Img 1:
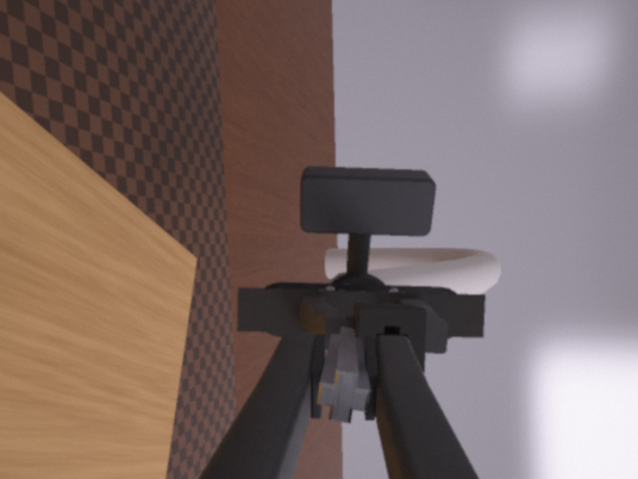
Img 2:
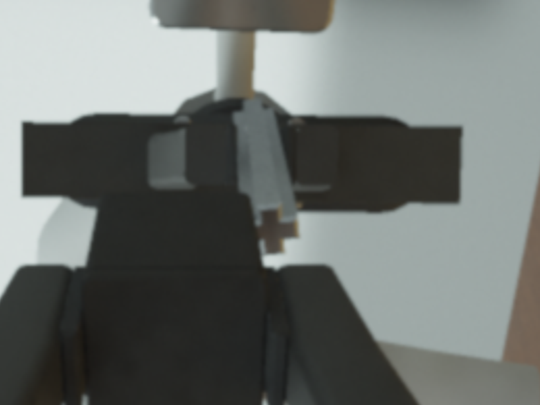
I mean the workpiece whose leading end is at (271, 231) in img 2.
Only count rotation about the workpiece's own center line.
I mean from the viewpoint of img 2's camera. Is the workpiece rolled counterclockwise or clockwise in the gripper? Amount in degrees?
counterclockwise, 7°
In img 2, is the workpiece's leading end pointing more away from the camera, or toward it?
toward
